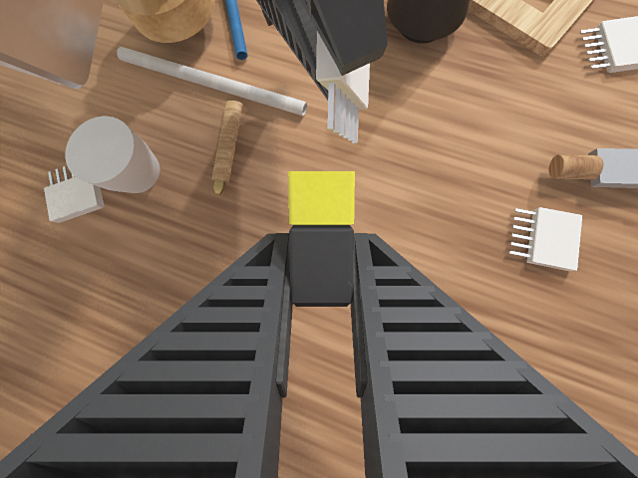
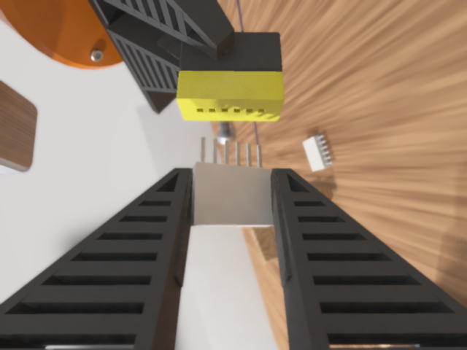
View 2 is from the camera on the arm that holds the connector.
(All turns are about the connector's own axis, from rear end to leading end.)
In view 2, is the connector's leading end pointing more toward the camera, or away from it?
Away

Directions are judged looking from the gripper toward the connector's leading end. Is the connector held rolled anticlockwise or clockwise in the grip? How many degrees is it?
Clockwise, 20°

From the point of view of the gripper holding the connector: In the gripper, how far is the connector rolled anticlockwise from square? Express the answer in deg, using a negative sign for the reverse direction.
-20
